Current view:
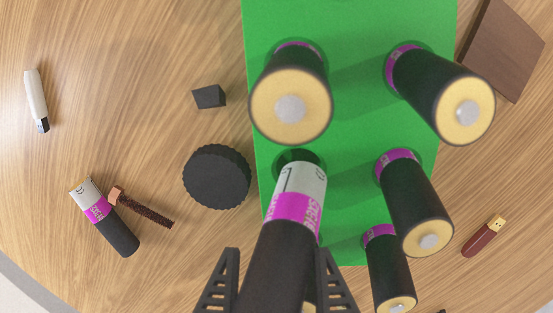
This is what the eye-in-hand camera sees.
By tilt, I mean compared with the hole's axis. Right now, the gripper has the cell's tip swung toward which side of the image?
Right

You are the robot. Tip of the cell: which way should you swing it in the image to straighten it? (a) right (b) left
b

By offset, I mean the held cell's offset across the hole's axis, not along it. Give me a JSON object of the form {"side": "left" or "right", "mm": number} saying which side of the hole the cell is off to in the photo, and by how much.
{"side": "right", "mm": 2.3}

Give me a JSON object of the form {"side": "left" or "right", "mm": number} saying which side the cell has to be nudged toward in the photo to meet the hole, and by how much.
{"side": "left", "mm": 2.3}

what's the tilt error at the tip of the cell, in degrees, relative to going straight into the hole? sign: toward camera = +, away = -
+10°

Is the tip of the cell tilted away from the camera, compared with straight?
No
